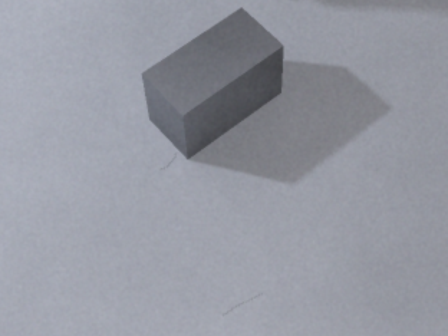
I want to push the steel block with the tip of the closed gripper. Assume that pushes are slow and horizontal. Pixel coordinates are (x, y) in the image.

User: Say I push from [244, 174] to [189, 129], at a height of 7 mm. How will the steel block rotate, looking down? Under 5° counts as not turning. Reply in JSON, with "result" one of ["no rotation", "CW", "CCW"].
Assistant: {"result": "CW"}
